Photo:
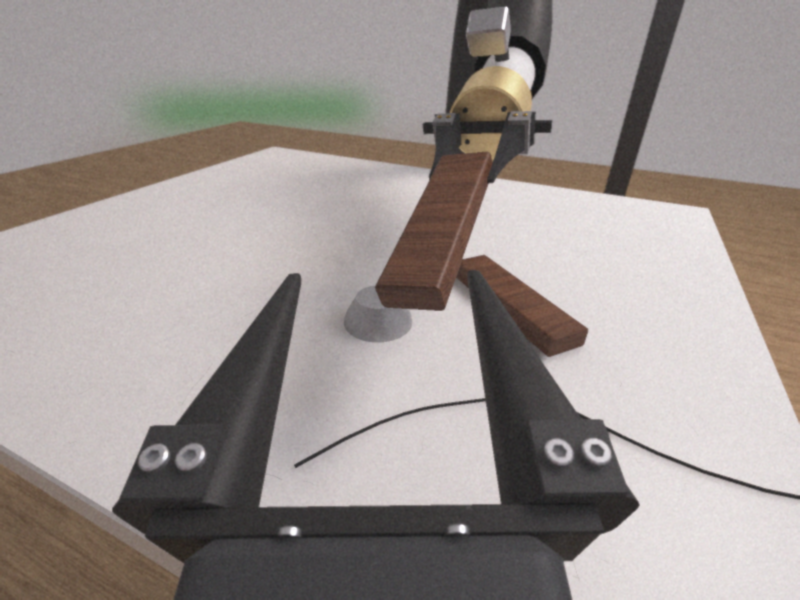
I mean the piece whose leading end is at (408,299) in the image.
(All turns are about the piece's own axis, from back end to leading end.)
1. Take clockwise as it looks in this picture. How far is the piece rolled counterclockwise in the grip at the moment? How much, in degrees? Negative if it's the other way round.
6
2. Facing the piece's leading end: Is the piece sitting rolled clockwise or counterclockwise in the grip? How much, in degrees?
6° counterclockwise
